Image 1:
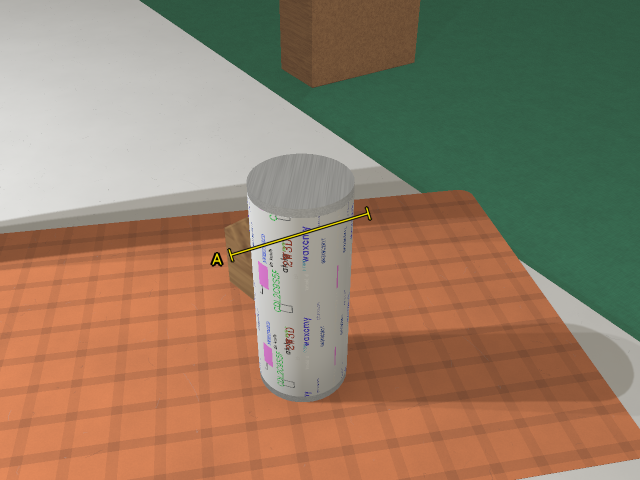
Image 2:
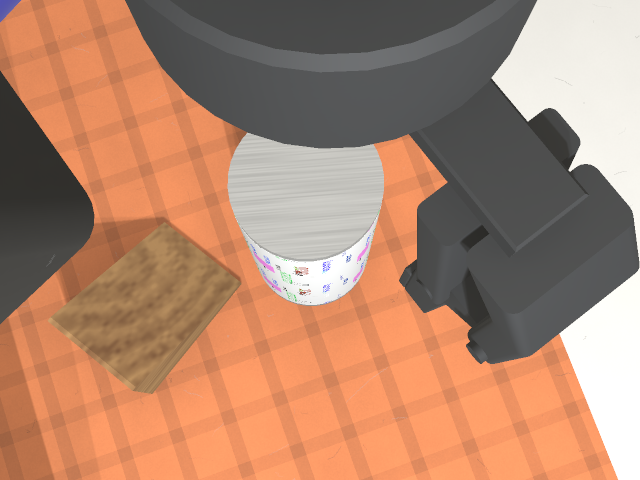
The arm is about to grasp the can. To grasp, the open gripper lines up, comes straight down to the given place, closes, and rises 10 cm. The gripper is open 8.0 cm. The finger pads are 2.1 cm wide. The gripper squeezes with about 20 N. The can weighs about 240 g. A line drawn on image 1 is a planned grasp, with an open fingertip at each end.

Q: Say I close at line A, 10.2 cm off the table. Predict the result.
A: It's held firmly, and lifts cleanly.
